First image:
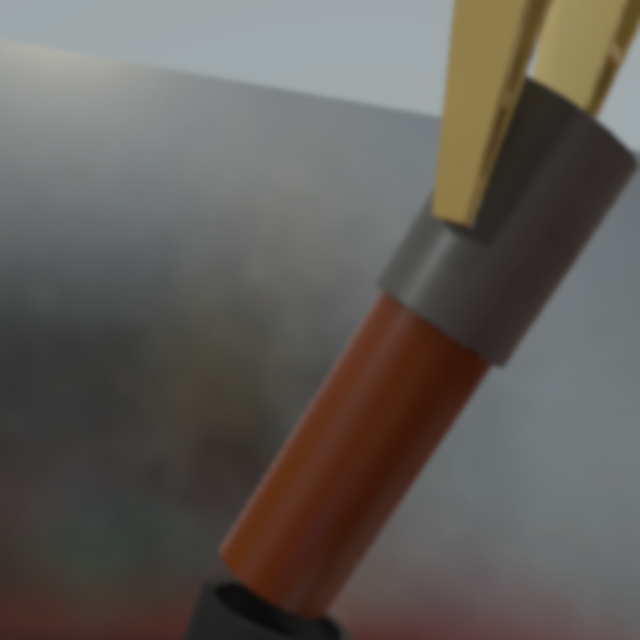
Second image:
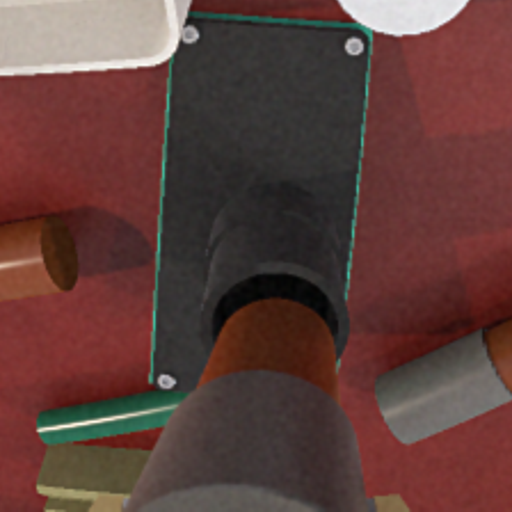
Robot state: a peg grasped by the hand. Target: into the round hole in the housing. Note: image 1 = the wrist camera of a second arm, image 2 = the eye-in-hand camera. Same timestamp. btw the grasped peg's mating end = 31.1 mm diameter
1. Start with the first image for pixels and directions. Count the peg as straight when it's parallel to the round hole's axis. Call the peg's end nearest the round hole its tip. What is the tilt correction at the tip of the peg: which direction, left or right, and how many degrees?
Right, 11°
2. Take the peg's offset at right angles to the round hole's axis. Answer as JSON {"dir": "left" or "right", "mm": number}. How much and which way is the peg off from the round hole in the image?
{"dir": "left", "mm": 4.0}
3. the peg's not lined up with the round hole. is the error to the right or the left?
to the left
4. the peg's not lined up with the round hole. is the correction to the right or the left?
to the right
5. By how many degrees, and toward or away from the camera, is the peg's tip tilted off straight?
3 degrees, away from the camera.
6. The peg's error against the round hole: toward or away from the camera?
Away
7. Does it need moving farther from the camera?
No.
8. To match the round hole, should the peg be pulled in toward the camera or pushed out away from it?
Pulled in
